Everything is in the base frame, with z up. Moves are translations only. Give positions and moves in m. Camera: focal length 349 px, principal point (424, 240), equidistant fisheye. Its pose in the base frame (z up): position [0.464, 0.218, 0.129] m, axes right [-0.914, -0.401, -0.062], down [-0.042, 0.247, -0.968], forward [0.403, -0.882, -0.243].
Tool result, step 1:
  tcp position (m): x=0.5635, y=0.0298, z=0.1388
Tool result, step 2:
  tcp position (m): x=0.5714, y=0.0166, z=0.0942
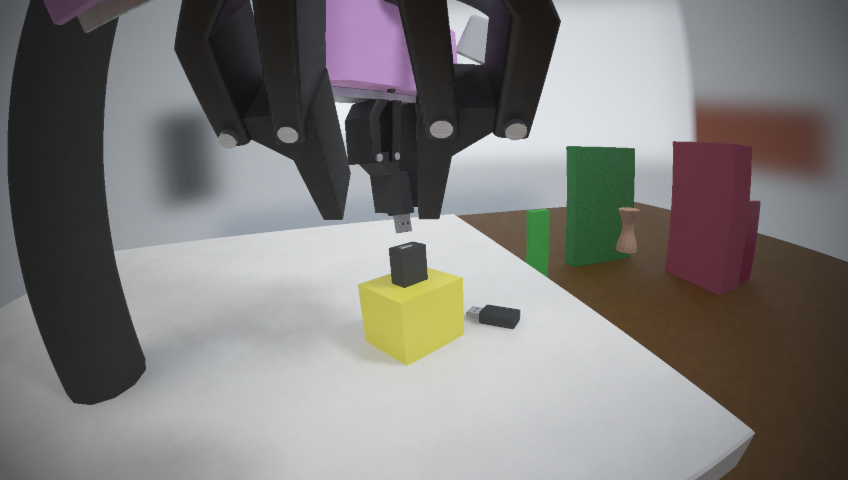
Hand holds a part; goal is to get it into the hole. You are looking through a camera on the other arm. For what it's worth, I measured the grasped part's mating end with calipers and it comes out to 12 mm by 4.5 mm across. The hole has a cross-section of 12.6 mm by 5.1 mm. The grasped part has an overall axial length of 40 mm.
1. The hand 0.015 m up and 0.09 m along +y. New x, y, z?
x=0.5714, y=0.1066, z=0.1092
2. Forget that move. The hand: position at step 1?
x=0.5635, y=0.0298, z=0.1388
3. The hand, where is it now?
x=0.5714, y=0.0166, z=0.0942
